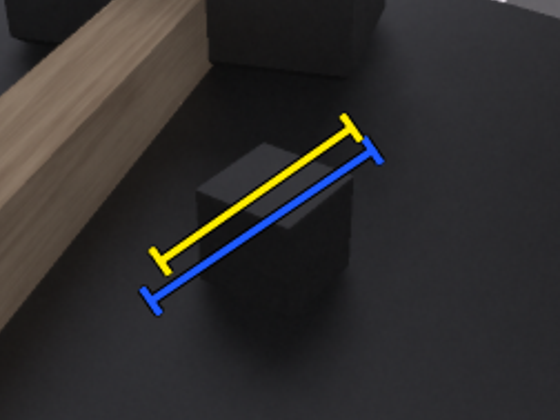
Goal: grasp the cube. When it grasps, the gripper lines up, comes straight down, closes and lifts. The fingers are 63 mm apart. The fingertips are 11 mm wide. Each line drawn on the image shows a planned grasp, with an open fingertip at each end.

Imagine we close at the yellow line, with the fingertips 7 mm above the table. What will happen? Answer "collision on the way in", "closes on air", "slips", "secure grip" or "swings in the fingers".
slips
